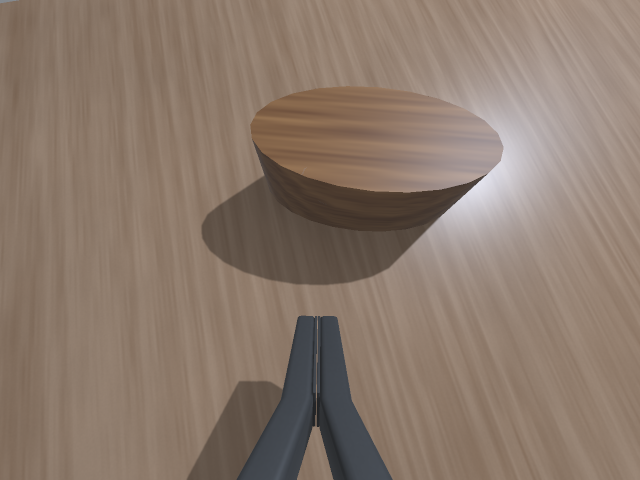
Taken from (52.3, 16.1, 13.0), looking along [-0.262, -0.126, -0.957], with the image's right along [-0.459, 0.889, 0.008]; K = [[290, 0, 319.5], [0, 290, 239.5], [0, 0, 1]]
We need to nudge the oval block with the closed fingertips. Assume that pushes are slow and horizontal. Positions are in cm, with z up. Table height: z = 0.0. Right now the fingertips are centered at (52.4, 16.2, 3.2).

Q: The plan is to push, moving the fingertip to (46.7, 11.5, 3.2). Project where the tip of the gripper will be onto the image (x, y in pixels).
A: (278, 139)

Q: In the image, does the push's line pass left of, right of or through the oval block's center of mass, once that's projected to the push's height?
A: Left of it

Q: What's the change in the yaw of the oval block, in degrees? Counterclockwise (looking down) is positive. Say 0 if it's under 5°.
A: -25

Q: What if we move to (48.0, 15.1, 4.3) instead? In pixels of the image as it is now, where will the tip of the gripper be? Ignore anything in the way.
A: (349, 191)

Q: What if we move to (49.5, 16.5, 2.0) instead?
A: (359, 266)

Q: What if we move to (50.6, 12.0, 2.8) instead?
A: (237, 233)

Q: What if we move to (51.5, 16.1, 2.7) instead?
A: (326, 306)

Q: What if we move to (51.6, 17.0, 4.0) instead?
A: (354, 320)

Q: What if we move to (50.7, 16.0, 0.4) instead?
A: (331, 294)
